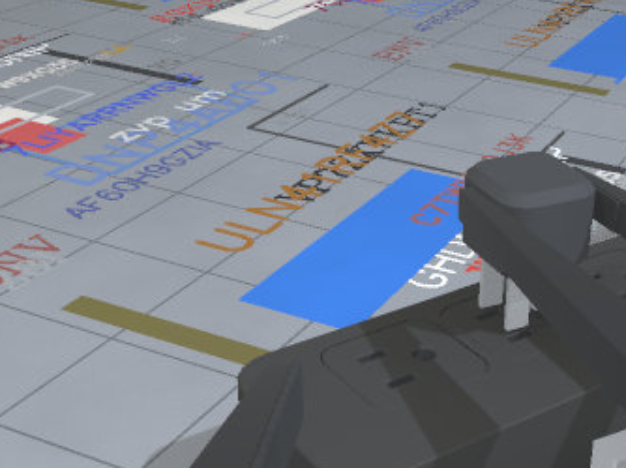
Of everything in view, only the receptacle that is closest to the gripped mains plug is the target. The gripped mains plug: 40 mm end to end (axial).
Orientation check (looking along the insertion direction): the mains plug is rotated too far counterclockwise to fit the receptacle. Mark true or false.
False
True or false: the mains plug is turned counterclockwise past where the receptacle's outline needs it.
False
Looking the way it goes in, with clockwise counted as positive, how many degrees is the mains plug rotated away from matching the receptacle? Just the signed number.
+8
